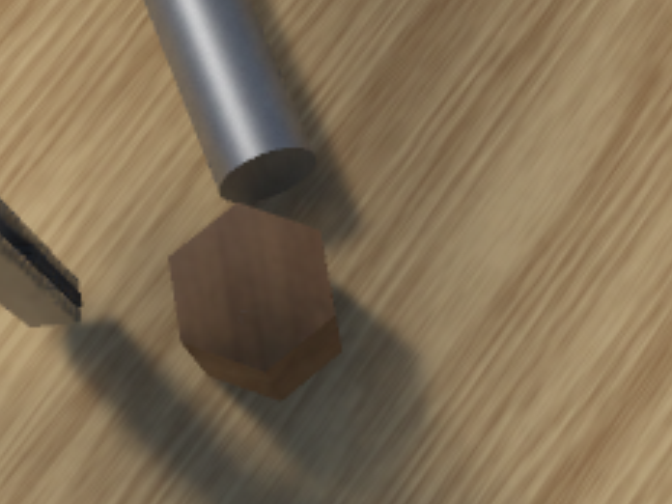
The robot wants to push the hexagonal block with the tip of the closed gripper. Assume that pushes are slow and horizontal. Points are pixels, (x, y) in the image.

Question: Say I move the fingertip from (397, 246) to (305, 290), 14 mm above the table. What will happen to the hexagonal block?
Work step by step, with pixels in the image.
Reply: In the image, it goes mostly left.
The center of mass is at (260, 307). Projected to the push's height, it's at (262, 311).
The push's line passes through the center of mass.
Pushing left, through the center of mass, slides it with almost no turn.
Answer: It slides along with almost no turn.
